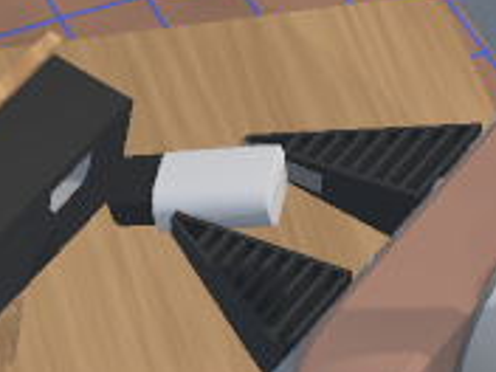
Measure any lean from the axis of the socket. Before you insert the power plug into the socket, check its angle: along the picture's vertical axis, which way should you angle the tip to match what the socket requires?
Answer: Up
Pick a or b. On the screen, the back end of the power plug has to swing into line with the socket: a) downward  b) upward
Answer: a
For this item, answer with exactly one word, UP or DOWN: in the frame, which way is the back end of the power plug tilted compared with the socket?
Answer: UP
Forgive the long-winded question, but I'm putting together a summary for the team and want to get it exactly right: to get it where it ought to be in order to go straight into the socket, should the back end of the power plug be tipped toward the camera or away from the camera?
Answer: Away
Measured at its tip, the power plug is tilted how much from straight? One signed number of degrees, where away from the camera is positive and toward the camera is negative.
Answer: +6°
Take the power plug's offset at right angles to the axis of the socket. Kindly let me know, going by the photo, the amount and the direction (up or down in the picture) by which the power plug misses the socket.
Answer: Up, 5 mm
